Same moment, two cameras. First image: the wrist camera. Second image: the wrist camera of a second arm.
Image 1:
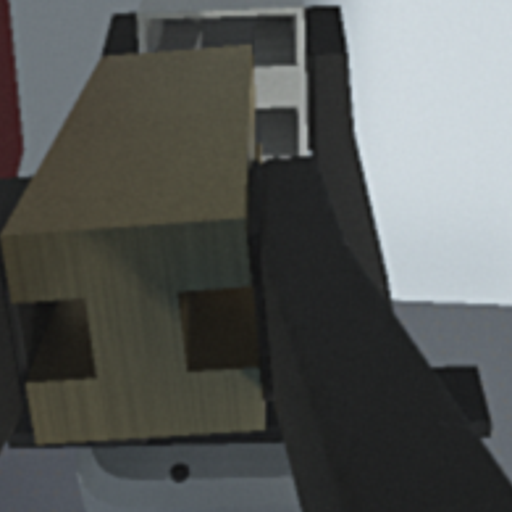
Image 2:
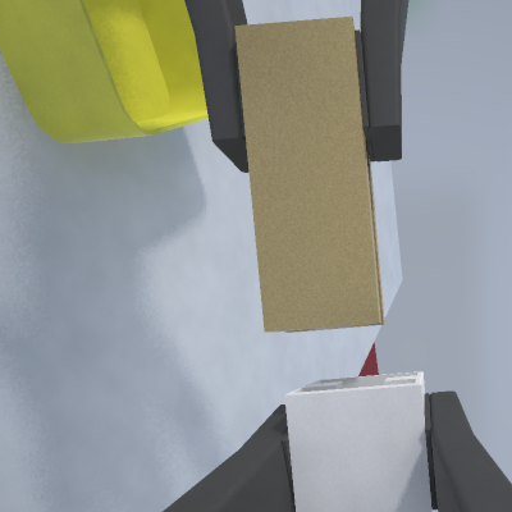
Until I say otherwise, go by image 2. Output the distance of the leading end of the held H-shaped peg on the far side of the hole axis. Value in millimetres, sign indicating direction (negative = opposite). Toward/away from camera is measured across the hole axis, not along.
0.0

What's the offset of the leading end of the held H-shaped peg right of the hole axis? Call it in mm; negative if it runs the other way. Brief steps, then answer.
Tip at (331, 327), hole at (362, 381)
Gap along the axis ≈ 14.6 mm
Pushed straight in, it lands at (336, 383)
Its miss has a component of 26.0 px left
Scale that way ≈ 3.87 px/mm
Offset = 26.0 / 3.87 = 6.7 mm
=> -6.7

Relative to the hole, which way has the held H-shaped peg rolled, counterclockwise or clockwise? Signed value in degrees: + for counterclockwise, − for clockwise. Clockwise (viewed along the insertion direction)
+3
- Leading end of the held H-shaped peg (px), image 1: (184, 122)
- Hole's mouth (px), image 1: (223, 88)
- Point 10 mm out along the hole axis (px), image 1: (221, 106)
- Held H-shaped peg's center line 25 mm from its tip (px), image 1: (171, 177)
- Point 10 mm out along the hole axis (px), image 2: (358, 343)
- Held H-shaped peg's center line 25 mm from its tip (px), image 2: (322, 230)
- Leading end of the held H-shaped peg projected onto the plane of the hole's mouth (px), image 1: (189, 95)

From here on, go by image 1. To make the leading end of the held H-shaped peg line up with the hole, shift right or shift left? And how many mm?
6.2 mm right
